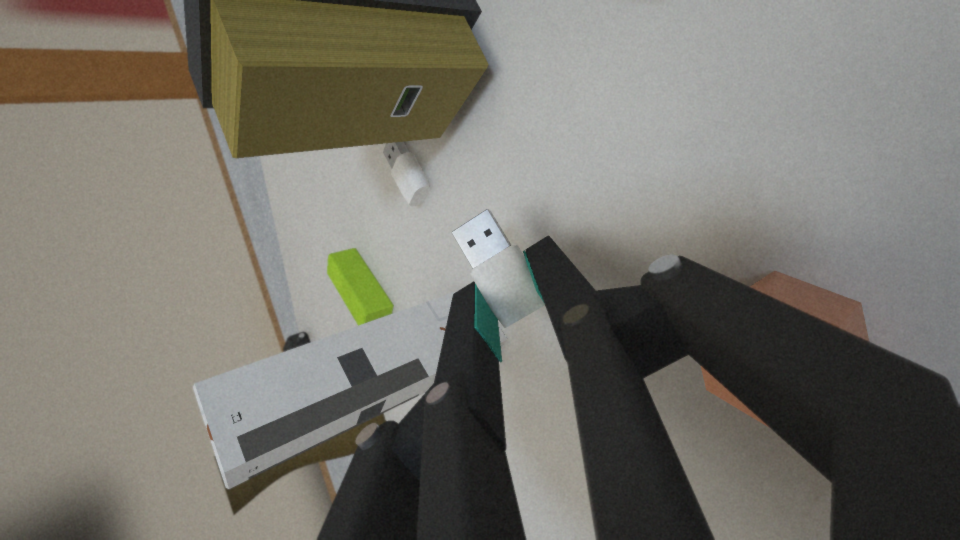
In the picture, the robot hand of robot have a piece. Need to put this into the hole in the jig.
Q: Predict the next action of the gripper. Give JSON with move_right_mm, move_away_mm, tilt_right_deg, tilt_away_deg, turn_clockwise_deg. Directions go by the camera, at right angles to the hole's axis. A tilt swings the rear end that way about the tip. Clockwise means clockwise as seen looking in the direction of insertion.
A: {"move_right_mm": -2.3, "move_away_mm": 2.7, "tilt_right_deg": -6, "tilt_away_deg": -2, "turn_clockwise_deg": -43}

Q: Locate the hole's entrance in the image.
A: x=406, y=101

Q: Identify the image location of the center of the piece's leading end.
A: x=470, y=221

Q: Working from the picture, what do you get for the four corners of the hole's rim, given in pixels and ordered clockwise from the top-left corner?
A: x=406, y=87, x=420, y=87, x=406, y=114, x=392, y=115

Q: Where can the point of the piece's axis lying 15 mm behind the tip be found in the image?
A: x=498, y=267

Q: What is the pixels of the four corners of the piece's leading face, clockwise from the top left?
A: x=450, y=232, x=487, y=208, x=490, y=210, x=455, y=233

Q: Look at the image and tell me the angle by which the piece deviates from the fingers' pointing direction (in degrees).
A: 67

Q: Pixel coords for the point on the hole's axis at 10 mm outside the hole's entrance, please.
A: x=419, y=130

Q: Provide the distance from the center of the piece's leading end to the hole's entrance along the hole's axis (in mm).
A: 42

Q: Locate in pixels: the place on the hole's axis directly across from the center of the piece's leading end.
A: x=464, y=227

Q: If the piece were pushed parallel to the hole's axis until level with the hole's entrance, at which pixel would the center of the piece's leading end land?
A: x=410, y=93

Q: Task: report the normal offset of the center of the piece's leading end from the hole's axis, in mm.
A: 4
